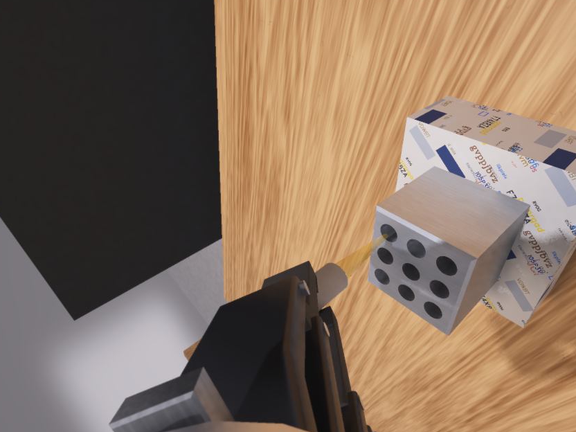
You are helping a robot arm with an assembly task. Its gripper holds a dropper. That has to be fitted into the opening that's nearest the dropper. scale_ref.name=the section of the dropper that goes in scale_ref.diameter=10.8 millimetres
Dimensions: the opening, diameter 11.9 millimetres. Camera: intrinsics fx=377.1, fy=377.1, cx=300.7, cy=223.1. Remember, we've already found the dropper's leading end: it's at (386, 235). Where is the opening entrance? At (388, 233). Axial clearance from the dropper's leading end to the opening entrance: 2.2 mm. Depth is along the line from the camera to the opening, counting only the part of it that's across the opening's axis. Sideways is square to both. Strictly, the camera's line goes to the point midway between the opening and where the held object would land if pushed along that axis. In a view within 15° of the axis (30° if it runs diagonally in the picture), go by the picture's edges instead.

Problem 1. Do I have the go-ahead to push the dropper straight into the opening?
Not yet. Tilt the dropper's tail end 6° away from the viewer, pivoting on its tip. Then push it straight in.

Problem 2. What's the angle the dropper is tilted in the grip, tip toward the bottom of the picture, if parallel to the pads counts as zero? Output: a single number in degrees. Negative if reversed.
2

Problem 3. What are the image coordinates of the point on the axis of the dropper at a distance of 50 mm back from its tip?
(331, 279)

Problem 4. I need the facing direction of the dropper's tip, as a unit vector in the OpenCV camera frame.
[0.68, -0.42, 0.60]

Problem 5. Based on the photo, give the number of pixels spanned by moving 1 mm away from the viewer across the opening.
1.1

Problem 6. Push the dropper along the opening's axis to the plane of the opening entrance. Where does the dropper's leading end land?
(388, 233)
